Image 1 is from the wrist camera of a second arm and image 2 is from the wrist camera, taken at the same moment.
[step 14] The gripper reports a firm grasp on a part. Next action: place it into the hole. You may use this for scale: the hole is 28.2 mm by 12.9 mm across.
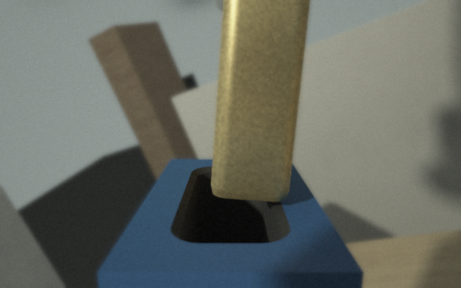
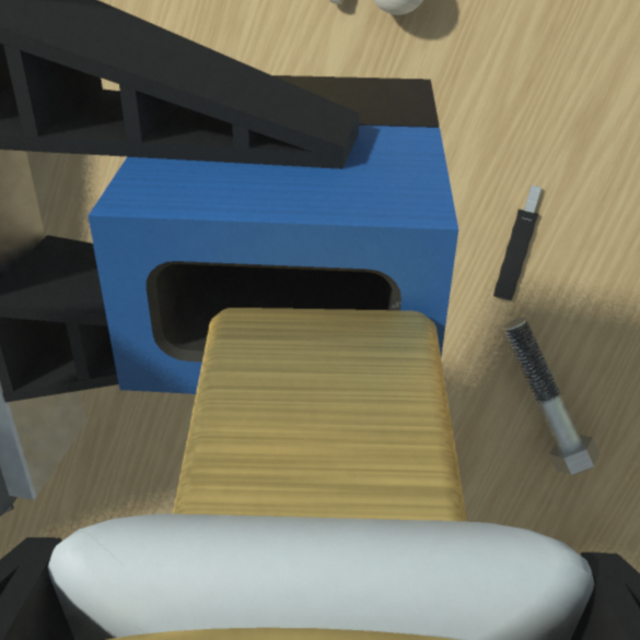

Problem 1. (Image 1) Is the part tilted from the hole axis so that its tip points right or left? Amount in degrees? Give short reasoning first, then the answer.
Tip at (245, 175)
20 mm back along its center line: (255, 57)
If it were straight, that would be at (246, 57)
The difference has a component of 9.2 px right
At about 6.16 px/mm, that's 9.2 / 6.16 = 1.5 mm
Its tail end leans asin(1.5 / 20) = 4° that way, so its tip points left
Answer: Left, 4°

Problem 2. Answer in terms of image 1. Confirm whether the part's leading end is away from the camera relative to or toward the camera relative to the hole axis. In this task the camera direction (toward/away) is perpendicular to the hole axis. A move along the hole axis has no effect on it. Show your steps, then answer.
Image 1: tip at (245, 175), hole at (230, 193)
Image 2: tip at (322, 343), hole at (272, 317)
Let g be the gap along the axis, d the offset away from image 1's camera, and s the offset to the right in image 1
s ≈ 2.5 mm
In image 1 it looks 3.2 mm out along the axis: 0.93 g + 0.37 d - 0.01 s = 3.2
In image 2 it looks 6.4 mm across the axis (right is positive): 0.99 d + 0.15 s = 6.4
Solving: g = 1.0 mm, d = 6.1 mm
Answer: Away

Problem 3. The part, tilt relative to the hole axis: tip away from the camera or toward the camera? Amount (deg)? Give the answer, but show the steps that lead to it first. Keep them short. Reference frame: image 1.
If it were straight, the part would be seen about 72° from end-on
It's seen about 75° from end-on
Its tail end leans 75 - 72 = 3° away from the camera, so its tip points toward the camera
Answer: Toward, 3°

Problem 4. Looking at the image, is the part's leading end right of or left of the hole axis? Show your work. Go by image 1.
Tip at (245, 175), hole at (230, 193)
Gap along the axis ≈ 1.1 mm
Pushed straight in, it lands at (245, 181)
Its miss has a component of 15.0 px right
Scale that way ≈ 6.01 px/mm
Offset = 15.0 / 6.01 = 2.5 mm
Answer: Right
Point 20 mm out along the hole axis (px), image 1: (230, 63)
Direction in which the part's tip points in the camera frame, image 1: [-0.08, 0.98, 0.18]
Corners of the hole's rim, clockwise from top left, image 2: (151, 267), (394, 277), (387, 365), (163, 354)
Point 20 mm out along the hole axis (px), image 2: (250, 435)
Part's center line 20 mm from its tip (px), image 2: (319, 476)
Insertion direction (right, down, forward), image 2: [0.08, -0.57, 0.81]
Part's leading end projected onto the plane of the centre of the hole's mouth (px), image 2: (322, 337)

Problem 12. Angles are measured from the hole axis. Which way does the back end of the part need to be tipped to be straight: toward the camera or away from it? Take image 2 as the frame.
The back end needs to be tipped toward the camera.

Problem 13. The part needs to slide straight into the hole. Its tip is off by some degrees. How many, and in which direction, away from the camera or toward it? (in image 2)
4 degrees, toward the camera.
